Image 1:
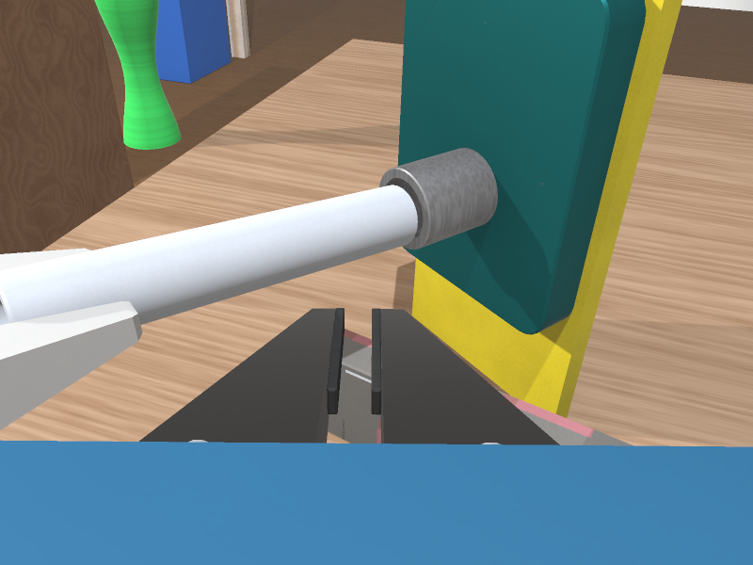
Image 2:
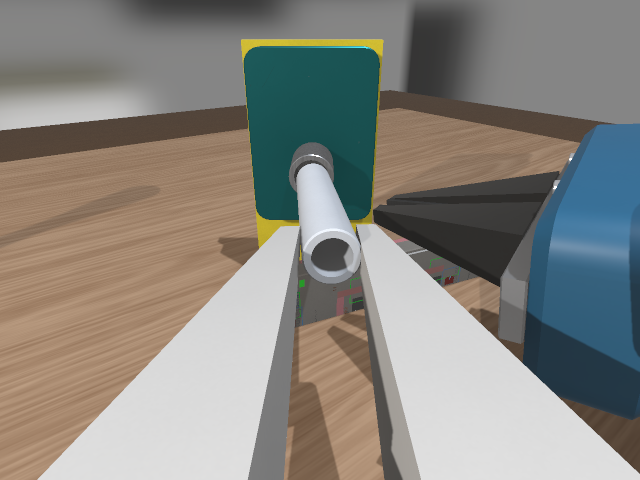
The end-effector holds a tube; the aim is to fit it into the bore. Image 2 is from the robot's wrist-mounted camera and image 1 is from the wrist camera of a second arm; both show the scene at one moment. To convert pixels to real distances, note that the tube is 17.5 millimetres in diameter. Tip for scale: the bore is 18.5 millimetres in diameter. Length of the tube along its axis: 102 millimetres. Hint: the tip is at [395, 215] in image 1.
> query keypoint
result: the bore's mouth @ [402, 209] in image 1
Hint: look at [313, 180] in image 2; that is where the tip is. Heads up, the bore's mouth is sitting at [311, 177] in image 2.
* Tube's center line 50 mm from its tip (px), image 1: [241, 256]
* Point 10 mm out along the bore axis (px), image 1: [374, 218]
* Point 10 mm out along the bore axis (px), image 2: [310, 183]
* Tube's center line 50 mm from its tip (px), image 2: [319, 206]
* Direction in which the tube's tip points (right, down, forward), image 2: [-0.08, -0.35, 0.93]
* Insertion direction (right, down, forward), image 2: [0.00, -0.46, 0.89]
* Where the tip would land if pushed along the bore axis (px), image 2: [313, 178]
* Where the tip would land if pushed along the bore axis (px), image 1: [404, 213]
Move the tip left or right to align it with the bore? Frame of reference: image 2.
Left
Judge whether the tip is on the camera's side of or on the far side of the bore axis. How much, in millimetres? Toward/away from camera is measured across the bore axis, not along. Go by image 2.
Far side, 0.6 mm
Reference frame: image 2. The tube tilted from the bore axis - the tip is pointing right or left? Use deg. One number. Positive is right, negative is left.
-4
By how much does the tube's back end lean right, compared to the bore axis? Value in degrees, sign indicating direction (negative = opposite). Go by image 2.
+4
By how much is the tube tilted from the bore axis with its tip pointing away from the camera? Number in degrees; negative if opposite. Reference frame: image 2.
+7
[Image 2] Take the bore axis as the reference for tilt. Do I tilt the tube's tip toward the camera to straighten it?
Yes.
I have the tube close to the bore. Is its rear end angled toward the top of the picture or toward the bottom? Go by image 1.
Top
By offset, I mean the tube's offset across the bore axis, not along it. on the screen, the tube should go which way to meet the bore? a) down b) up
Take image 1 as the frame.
b
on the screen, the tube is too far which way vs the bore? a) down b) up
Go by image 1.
a
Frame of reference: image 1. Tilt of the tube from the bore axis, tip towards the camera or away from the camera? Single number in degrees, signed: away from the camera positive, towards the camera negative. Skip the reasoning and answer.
+8
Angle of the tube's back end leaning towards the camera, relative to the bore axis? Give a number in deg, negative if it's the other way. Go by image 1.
+8
